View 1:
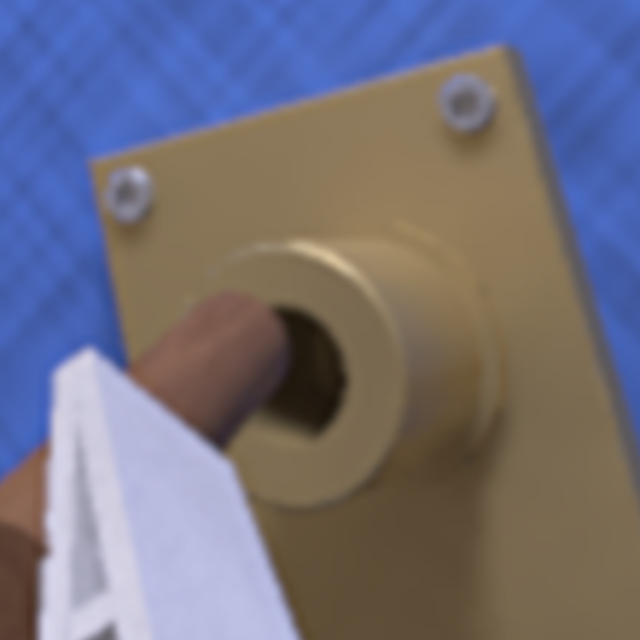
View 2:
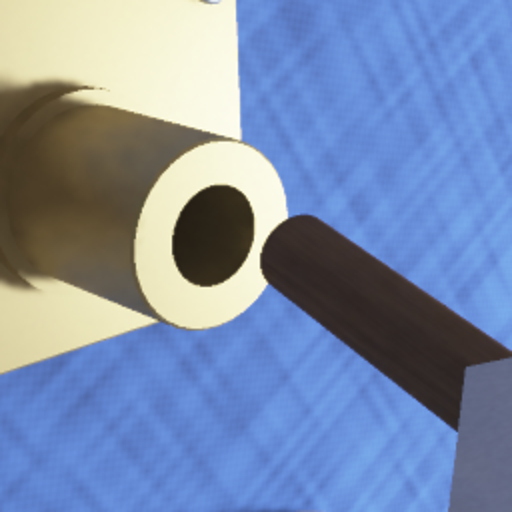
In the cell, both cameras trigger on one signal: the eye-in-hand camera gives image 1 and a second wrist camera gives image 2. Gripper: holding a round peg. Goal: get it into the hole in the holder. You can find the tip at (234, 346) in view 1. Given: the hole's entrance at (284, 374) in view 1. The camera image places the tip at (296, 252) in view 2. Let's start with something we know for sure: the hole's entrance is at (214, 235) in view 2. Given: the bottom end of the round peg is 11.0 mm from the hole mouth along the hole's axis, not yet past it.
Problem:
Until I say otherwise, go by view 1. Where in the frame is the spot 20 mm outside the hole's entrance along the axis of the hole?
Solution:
(198, 392)
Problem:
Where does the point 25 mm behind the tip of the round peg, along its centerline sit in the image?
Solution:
(161, 425)
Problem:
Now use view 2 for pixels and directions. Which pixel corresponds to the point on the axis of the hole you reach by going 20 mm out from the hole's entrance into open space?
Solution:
(329, 273)
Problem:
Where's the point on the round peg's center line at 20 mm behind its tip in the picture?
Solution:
(391, 323)
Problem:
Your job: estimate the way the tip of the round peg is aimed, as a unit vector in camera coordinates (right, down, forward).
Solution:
[-0.61, -0.37, 0.70]
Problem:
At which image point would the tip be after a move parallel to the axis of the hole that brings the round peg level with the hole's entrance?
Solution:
(235, 232)
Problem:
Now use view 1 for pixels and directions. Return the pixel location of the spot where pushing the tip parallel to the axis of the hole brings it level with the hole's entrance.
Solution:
(279, 339)
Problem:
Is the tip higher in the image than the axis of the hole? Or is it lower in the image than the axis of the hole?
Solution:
higher
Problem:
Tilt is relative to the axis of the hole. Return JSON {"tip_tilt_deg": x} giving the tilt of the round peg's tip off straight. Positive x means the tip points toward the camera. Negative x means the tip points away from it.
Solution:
{"tip_tilt_deg": -8}
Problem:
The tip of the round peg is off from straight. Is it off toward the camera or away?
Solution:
away
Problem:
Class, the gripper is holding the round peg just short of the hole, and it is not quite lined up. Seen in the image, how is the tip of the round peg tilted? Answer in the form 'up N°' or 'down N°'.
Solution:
up 11°
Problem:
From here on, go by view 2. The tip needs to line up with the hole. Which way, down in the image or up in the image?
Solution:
down
